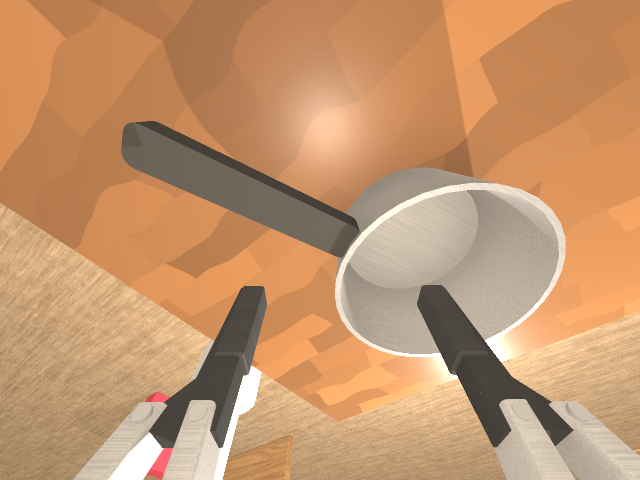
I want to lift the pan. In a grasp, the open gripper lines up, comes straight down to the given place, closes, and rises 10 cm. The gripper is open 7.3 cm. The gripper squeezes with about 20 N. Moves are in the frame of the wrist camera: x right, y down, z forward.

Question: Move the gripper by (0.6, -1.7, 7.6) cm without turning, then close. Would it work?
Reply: Yes.

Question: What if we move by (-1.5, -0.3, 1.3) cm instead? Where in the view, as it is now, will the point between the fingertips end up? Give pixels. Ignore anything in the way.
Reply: (311, 284)

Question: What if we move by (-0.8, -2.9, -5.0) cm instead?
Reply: (331, 230)

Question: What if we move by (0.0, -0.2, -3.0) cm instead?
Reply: (350, 310)

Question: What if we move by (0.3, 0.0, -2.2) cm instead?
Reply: (355, 309)
